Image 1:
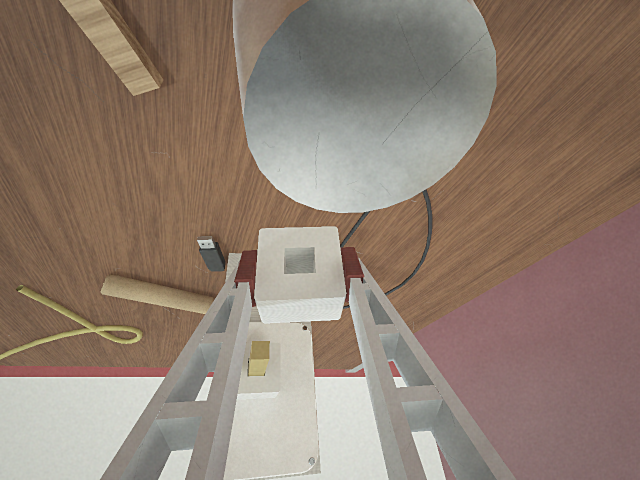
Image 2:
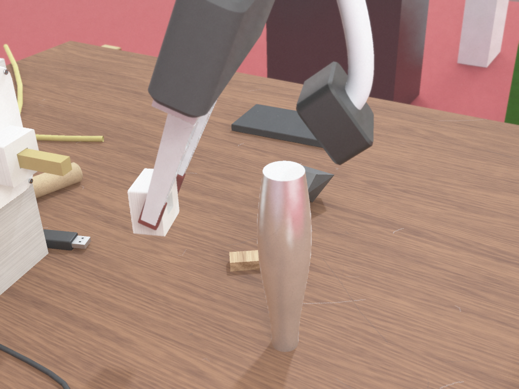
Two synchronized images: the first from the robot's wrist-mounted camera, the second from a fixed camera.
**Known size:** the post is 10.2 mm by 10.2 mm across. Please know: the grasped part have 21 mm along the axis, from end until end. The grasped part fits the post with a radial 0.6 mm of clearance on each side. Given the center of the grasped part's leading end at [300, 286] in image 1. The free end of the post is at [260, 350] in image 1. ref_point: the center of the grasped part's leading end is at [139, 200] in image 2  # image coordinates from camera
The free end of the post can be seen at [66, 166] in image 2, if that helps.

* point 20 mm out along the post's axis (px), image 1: [263, 338]
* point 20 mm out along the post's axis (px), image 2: [91, 171]
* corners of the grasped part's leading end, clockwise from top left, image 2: [144, 167], [150, 209], [133, 234], [127, 191]
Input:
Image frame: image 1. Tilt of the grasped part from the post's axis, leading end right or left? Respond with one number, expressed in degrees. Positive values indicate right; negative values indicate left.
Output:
+10
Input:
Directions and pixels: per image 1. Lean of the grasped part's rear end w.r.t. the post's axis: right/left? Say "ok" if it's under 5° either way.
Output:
left
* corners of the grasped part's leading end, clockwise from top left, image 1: [265, 256], [333, 254], [341, 320], [261, 323]
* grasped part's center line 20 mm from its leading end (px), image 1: [299, 261]
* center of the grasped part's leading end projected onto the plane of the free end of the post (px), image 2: [57, 183]
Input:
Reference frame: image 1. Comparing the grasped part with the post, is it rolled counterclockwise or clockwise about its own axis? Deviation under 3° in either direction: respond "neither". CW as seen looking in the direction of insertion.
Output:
neither
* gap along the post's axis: 64 mm
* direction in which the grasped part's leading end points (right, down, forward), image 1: [-0.04, 0.60, 0.80]
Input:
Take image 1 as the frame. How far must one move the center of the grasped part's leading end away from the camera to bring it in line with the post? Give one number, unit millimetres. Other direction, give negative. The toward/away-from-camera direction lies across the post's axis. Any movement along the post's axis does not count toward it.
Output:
-10
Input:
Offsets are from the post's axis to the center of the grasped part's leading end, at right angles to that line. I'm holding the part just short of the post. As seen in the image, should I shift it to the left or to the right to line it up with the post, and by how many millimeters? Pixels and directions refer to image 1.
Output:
To the left, 10 mm
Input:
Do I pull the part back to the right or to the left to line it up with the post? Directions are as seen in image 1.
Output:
left
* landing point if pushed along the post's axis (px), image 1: [281, 337]
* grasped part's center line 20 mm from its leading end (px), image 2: [168, 203]
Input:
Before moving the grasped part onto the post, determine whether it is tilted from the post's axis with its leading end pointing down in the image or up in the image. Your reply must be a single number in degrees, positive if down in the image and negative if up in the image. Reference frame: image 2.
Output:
+6
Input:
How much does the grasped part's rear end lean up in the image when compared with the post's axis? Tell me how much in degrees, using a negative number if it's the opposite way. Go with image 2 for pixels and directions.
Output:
+6
